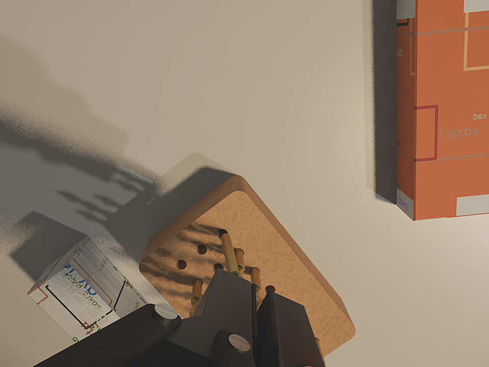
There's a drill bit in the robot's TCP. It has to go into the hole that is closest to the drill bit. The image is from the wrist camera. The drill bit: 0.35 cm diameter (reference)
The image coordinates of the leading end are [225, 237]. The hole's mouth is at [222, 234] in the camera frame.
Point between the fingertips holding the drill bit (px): [244, 319]
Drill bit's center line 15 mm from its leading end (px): [229, 256]
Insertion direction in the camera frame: [-0.04, -0.28, 0.96]
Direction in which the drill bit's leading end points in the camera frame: [-0.13, -0.31, 0.94]
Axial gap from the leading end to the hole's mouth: 3.1 mm
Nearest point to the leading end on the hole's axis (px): [222, 237]
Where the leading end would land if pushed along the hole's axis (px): [225, 234]
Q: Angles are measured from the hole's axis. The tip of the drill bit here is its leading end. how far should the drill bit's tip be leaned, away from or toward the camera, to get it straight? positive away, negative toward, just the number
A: +2°
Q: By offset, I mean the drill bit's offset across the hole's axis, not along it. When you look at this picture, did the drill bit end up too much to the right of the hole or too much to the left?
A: right
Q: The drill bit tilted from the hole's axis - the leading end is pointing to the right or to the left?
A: Left
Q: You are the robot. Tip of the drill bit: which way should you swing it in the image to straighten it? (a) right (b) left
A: a
